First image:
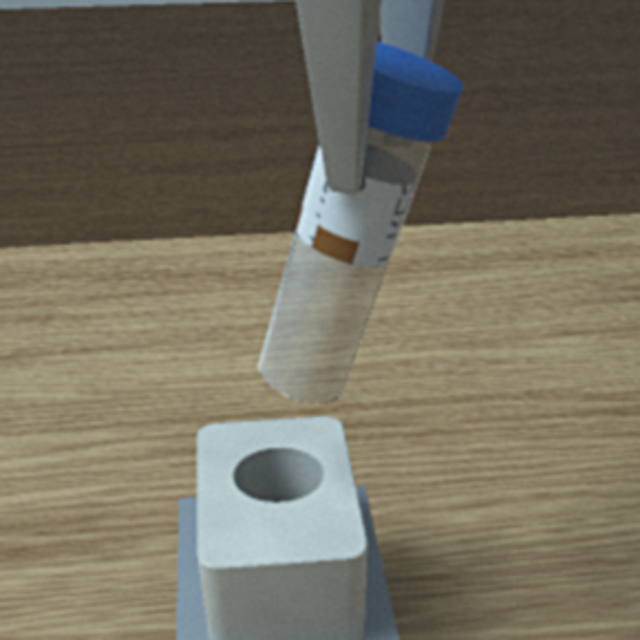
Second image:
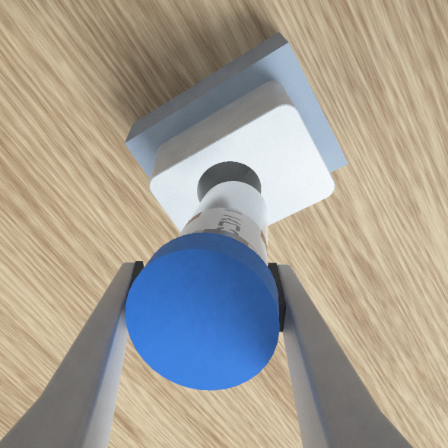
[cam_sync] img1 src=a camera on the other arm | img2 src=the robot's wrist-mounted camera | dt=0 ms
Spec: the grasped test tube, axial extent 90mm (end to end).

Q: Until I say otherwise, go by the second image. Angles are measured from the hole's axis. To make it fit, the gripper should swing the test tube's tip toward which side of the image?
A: Left

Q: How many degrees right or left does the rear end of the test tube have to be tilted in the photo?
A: 6.0° right.

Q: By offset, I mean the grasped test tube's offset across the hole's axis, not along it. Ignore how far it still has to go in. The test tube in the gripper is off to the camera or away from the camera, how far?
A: To the camera, 9.2 mm.

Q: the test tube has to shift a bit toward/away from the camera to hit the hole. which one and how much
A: away, 9.2 mm

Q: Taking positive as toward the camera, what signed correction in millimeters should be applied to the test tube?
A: -9.2 mm

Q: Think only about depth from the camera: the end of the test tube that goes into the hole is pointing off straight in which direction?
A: Away from the camera

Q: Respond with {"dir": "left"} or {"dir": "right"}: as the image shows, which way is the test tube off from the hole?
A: {"dir": "right"}

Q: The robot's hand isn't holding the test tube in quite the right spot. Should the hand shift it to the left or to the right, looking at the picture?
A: It should shift it to the left.

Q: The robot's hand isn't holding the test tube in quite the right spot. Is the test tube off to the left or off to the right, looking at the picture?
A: It's off to the right.
